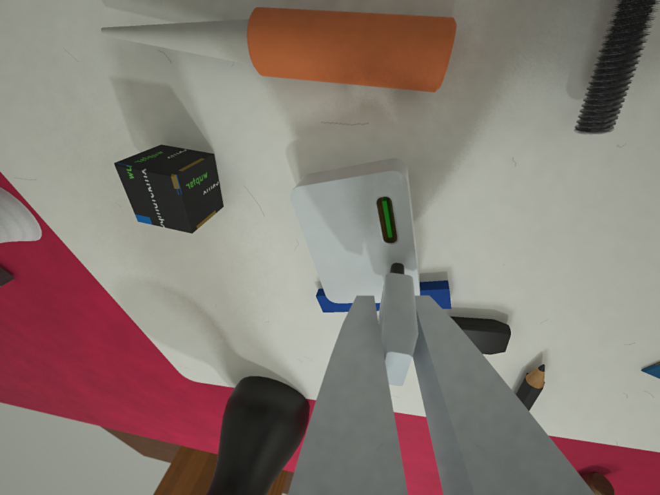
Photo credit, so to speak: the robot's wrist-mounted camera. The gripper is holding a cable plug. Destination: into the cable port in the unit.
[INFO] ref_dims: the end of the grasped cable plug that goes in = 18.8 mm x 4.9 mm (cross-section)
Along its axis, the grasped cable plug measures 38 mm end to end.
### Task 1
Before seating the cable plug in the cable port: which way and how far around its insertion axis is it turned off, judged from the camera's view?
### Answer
clockwise 16°

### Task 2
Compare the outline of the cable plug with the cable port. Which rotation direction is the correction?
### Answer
Counterclockwise

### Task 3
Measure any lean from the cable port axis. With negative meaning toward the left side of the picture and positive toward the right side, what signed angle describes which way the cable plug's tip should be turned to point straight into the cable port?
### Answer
+3°

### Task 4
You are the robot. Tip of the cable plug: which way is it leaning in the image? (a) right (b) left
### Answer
b

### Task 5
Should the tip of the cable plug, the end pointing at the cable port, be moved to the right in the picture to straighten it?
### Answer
Yes

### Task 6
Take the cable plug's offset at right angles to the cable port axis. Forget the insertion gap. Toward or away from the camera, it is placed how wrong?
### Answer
Too far away from the camera

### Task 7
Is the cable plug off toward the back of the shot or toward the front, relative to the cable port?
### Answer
Toward the back

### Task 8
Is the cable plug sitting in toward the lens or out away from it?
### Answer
out

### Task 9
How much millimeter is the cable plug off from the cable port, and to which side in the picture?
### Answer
4.7 mm to the right

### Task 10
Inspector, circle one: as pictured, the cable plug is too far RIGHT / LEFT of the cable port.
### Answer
Right

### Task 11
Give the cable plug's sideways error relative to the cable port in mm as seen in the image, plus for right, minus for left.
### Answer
+4.7 mm
